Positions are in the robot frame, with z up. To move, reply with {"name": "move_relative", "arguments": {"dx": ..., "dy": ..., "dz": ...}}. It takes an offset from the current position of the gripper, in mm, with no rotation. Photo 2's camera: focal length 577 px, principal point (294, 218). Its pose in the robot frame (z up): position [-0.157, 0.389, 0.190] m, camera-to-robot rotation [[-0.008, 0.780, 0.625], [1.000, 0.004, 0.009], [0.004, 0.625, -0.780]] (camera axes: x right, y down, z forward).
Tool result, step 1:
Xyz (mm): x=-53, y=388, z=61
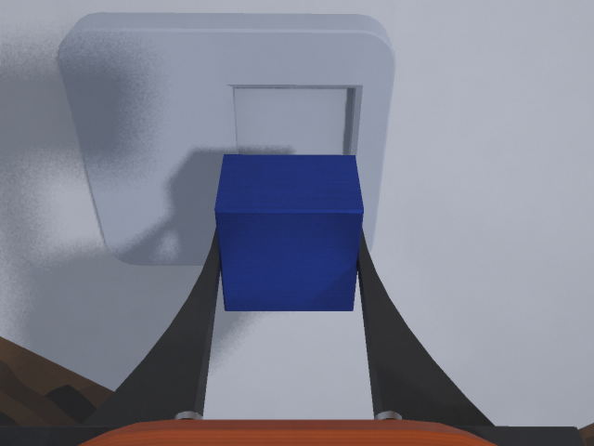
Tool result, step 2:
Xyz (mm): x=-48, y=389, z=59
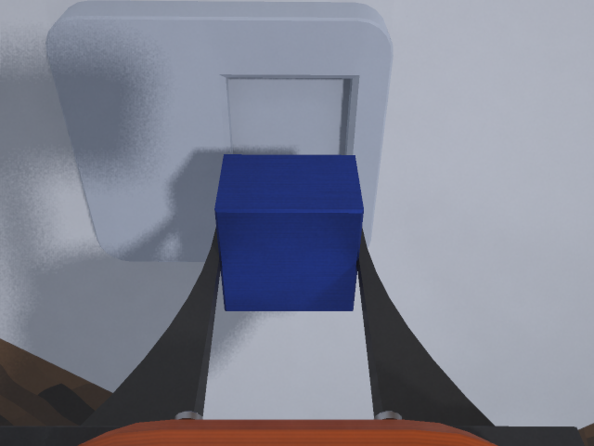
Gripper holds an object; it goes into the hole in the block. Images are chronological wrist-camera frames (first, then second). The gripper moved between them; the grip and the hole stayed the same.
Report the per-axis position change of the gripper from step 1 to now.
x=5, y=1, z=-2

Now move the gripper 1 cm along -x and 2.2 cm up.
{"name": "move_relative", "arguments": {"dx": -10, "dy": 0, "dz": 22}}
